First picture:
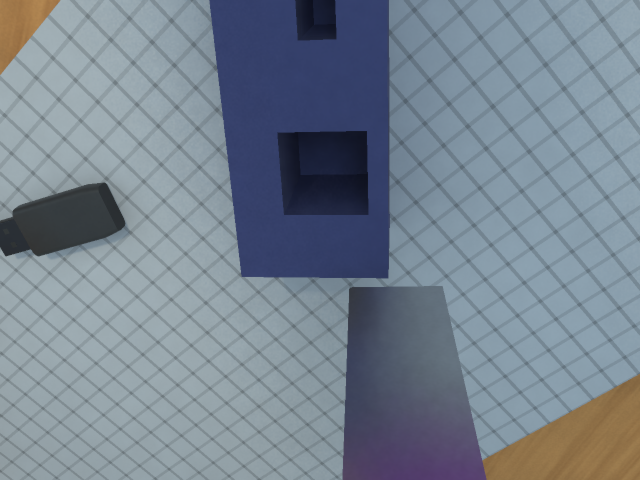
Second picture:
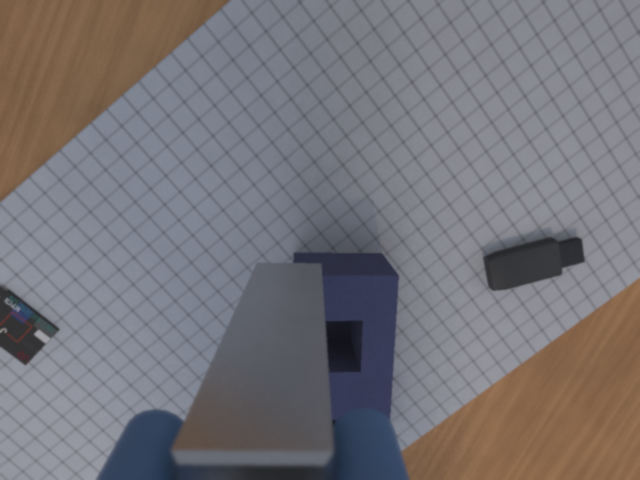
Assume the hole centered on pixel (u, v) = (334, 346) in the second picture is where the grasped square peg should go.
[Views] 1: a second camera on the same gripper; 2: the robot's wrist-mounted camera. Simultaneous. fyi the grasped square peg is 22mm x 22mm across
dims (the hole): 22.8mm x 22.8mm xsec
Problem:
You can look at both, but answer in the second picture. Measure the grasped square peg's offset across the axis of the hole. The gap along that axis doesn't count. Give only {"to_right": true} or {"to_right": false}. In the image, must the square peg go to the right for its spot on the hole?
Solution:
{"to_right": true}

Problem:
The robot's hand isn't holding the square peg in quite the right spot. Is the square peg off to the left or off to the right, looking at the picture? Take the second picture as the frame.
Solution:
It's off to the left.

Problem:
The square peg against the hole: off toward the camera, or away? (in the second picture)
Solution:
toward the camera

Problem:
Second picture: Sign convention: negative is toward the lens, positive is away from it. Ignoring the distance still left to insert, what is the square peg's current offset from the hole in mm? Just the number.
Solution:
-33.3

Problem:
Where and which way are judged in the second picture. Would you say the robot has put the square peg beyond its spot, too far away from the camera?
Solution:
No

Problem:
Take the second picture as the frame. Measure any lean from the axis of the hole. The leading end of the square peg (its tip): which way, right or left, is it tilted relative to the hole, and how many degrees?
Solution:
Right, 3°

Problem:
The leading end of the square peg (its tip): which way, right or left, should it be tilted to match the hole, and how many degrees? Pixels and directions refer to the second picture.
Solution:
Left, 3°
